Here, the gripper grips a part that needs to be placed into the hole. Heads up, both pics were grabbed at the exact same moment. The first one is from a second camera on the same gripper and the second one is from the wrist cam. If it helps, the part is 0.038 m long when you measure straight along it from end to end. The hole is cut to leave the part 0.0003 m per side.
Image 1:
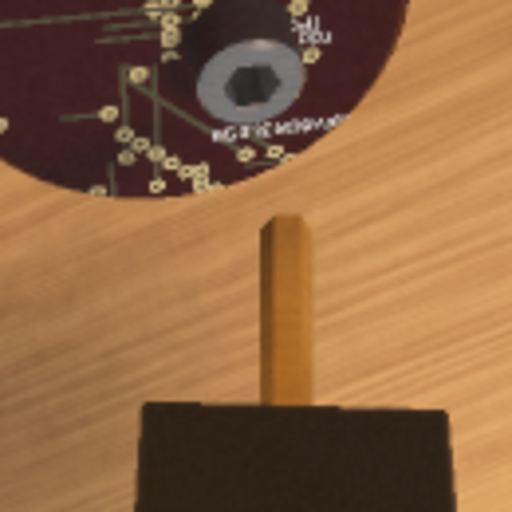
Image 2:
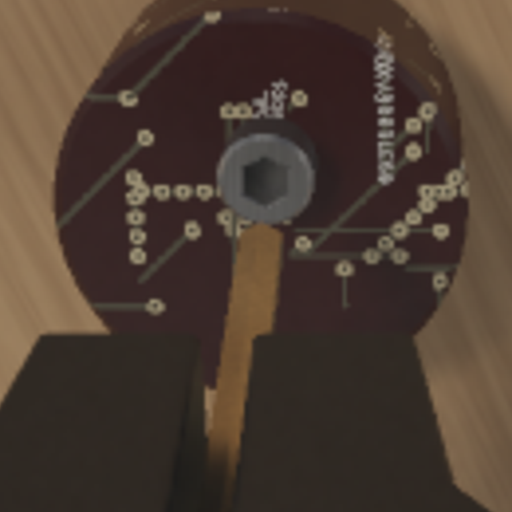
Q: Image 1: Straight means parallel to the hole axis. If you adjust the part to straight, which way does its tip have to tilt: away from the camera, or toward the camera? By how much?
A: Toward the camera, 2 degrees

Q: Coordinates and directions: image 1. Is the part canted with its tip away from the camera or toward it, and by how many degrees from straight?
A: Tip away from the camera, 2°

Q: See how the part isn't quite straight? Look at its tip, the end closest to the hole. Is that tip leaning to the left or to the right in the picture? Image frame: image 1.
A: Right

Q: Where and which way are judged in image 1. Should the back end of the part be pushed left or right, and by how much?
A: Right, 11°

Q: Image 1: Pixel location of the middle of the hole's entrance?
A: (252, 87)

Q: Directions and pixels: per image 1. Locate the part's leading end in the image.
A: (286, 227)

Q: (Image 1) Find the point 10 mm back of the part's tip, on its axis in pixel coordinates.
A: (286, 345)

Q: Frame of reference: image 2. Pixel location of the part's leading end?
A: (261, 240)

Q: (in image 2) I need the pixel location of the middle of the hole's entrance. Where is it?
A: (264, 182)

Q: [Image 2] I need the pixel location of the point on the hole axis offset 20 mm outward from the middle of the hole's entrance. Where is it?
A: (240, 281)

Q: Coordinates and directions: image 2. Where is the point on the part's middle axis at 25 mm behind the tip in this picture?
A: (230, 473)

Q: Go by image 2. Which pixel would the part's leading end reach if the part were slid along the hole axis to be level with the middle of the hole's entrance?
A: (274, 182)

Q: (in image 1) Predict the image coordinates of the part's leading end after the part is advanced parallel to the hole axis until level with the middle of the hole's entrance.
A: (251, 95)
